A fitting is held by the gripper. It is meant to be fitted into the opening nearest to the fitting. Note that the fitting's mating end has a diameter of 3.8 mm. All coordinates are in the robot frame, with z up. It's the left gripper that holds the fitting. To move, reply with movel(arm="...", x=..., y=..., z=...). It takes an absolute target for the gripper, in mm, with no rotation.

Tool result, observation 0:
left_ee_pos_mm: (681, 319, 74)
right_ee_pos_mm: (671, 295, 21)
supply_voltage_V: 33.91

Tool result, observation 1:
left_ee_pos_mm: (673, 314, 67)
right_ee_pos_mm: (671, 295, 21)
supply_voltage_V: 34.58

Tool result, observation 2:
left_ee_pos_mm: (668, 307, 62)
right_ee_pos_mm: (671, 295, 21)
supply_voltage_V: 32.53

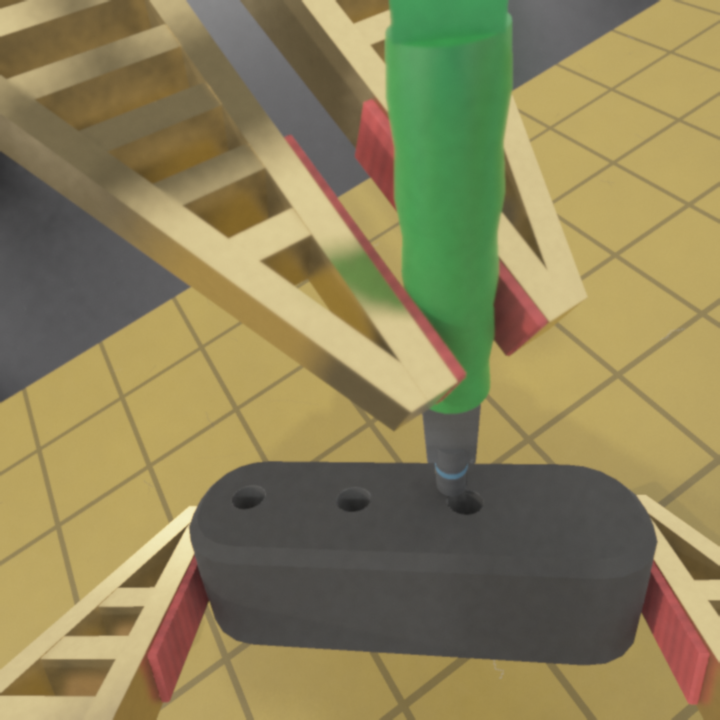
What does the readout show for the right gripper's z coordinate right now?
21

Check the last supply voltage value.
32.53 V

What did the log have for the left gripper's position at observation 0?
(681, 319, 74)

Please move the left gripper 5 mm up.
movel(arm="left", x=668, y=307, z=67)
